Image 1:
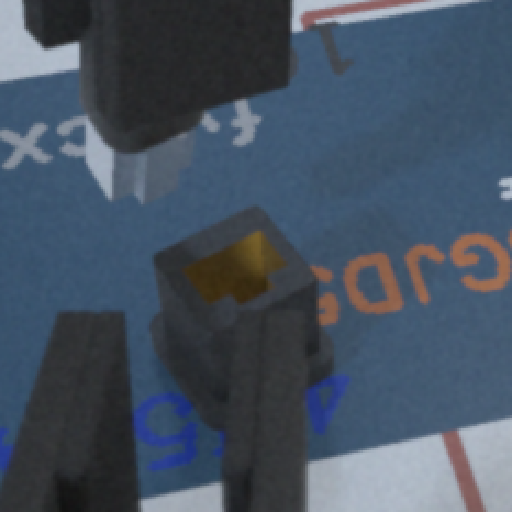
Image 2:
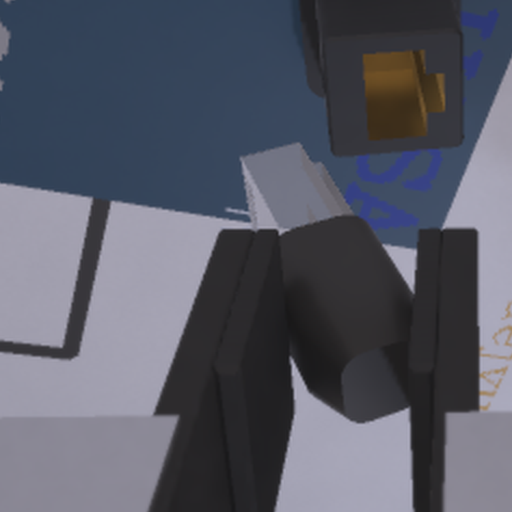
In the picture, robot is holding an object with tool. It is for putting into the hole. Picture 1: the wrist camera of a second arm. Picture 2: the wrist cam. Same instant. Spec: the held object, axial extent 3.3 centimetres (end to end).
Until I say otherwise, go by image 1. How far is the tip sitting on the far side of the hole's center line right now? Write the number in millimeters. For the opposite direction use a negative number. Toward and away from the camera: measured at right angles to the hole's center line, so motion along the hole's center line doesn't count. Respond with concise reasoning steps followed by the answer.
Image 1: tip at (138, 164), hole at (234, 267)
Image 2: tip at (275, 190), hole at (395, 96)
Let g be the gap along the axis, d the offset away from image 1's camera, and s the offset to the right in image 1
s ≈ -10.5 mm
In image 1 it looks 14.3 mm out along the axis: 0.61 g + 0.79 d + 0.04 s = 14.3
In image 2 it looks 7.9 mm out along the axis: 0.56 g - 0.42 d - 0.71 s = 7.9
Solving: g = 9.4 mm, d = 11.4 mm
Final answer: 11.4
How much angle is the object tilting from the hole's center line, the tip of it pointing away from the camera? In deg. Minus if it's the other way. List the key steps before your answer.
If it were straight, the object would be seen about 42° from end-on
It's seen about 28° from end-on
Its tail end leans 42 - 28 = 14° nearer to the camera, so its tip points further from the camera
Final answer: 14
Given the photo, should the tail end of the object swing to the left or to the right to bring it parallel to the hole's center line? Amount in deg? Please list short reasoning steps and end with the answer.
Tip at (138, 164)
10 mm back along its center line: (141, 125)
If it were straight, that would be at (129, 110)
The difference has a component of 10.2 px to the right
At about 8.22 px/mm, that's 10.2 / 8.22 = 1.2 mm
Its tail end leans asin(1.2 / 10) = 7° that way, so its tip points to the left
Final answer: left, 7°
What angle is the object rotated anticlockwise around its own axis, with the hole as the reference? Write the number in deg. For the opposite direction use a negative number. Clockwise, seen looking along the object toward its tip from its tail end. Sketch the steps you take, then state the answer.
Across its tip, its midline runs from (98, 182) to (177, 146)
Matched to the hole, that would run from (98, 182) to (178, 146)
So it's rolled about 0°
Final answer: 0
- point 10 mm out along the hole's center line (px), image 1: (230, 218)
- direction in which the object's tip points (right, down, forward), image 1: [-0.19, 0.39, 0.90]
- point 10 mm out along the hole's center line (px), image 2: (405, 146)
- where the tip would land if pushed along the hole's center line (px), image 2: (272, 142)
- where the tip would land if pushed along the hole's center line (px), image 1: (146, 210)
